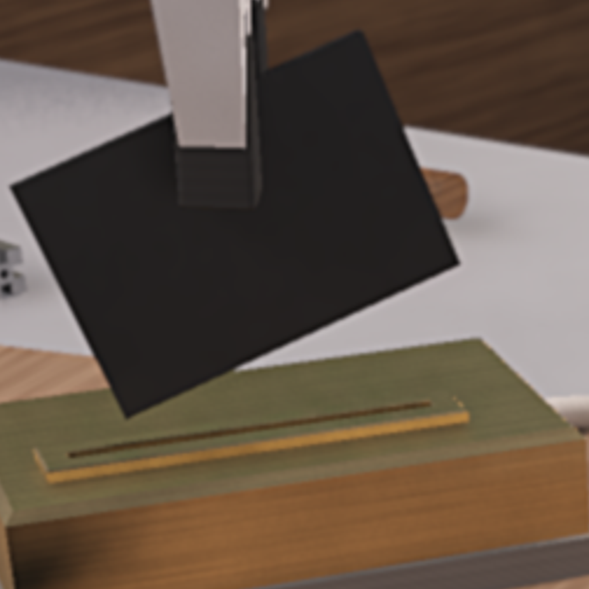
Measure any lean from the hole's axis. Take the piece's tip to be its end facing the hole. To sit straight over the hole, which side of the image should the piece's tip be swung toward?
Left
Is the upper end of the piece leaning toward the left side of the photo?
Yes
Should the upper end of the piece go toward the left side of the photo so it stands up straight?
No
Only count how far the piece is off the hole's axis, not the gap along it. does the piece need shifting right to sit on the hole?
no
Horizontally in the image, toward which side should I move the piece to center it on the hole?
The left.
